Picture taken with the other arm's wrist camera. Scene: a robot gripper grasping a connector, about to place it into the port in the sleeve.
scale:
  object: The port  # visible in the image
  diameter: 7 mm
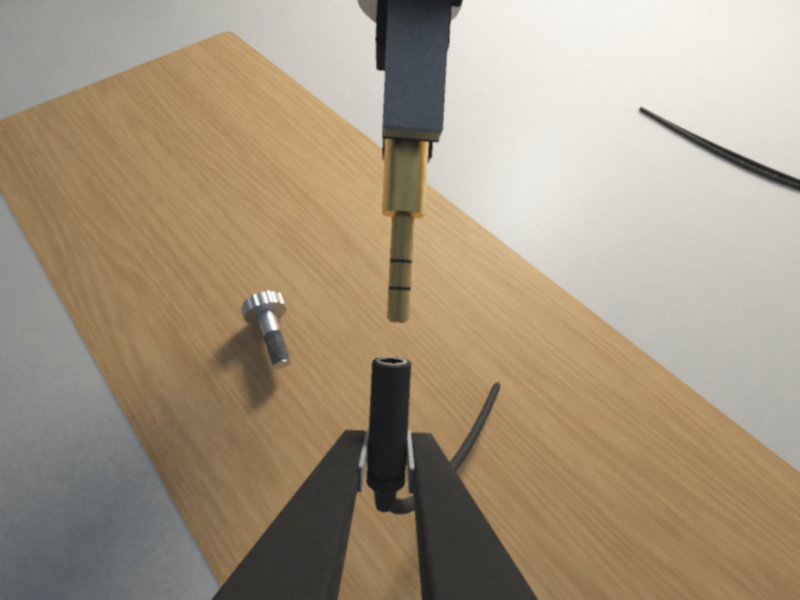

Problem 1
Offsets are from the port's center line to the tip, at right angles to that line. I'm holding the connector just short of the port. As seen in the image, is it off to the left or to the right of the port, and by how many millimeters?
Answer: To the right, 1 mm
